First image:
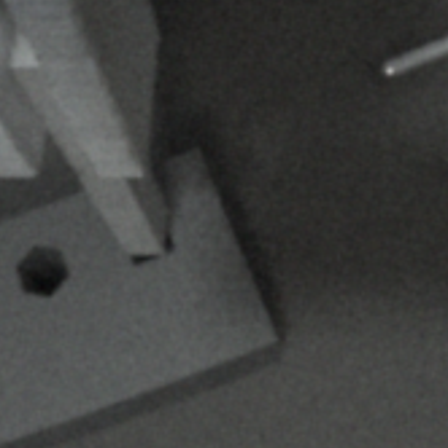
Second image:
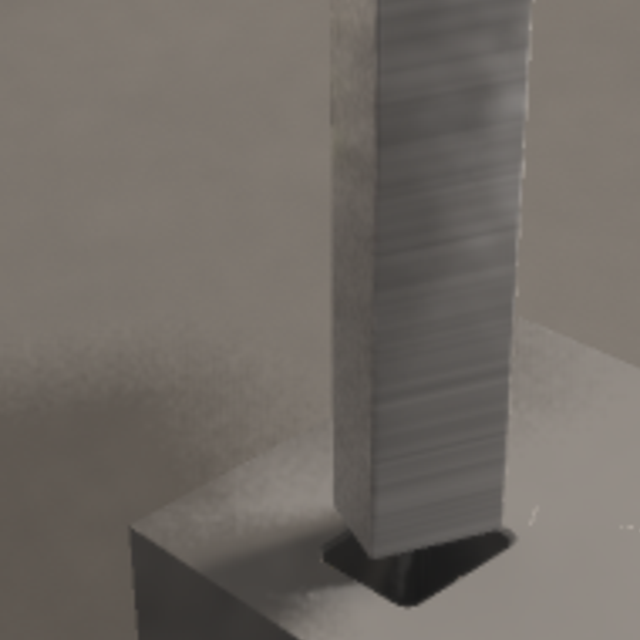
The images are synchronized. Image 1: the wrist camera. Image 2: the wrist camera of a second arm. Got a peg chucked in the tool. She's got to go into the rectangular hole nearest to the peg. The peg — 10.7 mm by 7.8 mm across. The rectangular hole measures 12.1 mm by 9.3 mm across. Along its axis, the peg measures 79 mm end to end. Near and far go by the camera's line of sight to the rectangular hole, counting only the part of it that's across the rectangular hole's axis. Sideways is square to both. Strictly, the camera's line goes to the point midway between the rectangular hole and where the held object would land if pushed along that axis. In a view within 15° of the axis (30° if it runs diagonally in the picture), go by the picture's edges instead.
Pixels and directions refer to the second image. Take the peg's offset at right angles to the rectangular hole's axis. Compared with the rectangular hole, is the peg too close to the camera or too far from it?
Too far

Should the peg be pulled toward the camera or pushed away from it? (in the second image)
pulled

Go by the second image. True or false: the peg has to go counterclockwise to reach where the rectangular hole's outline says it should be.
True.

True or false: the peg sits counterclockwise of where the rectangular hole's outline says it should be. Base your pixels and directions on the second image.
False.
